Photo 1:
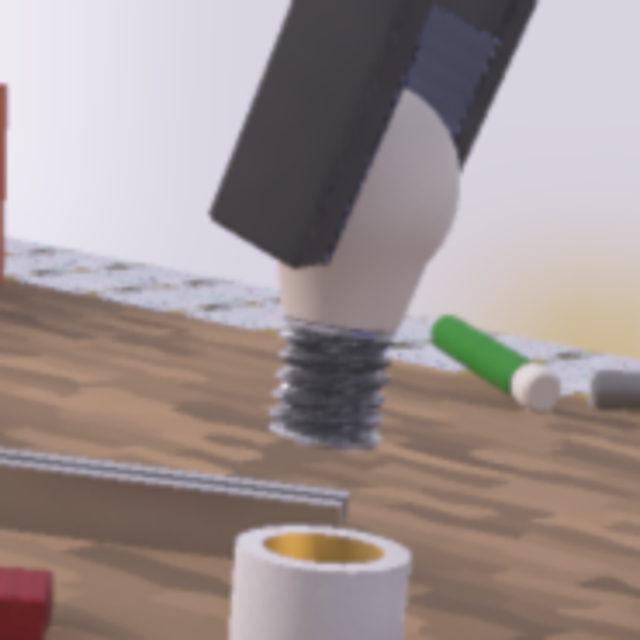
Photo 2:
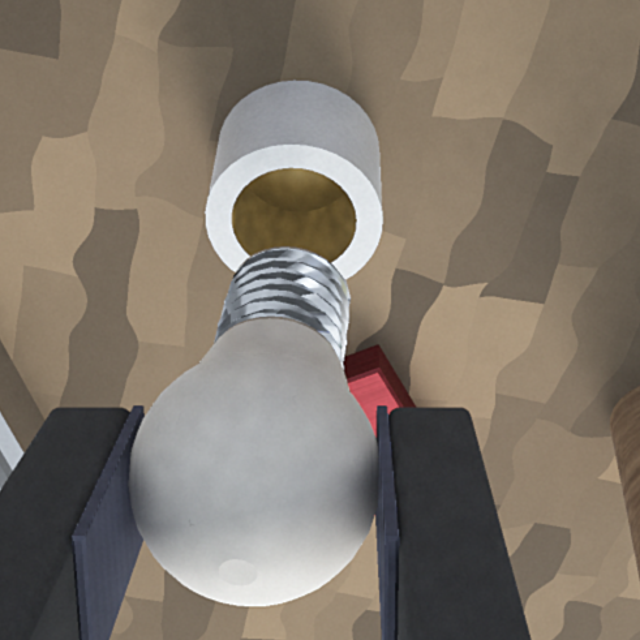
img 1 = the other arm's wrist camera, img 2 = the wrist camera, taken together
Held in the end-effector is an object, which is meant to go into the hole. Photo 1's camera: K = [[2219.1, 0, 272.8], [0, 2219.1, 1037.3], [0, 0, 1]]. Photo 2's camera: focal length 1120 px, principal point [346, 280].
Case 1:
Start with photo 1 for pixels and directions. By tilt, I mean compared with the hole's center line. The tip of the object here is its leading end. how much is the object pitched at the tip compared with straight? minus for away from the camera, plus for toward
+3°
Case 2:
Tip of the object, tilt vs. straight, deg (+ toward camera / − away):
3°
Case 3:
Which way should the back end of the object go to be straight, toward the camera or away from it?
Toward the camera, by 3°.
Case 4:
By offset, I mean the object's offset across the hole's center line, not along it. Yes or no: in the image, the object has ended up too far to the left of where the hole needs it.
Yes
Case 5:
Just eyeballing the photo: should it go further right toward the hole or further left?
It should go further right.
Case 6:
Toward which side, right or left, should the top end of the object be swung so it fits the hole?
left
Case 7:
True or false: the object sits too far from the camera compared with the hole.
True
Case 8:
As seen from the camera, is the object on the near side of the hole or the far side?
far
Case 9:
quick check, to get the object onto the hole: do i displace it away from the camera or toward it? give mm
toward the camera, 1 mm
